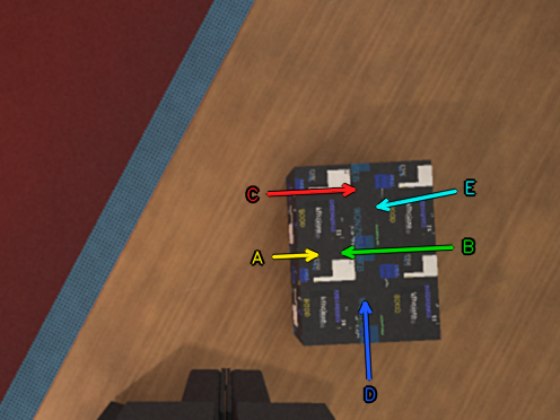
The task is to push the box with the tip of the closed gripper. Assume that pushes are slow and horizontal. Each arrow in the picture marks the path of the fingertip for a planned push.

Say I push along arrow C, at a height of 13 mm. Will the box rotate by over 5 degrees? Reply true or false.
true
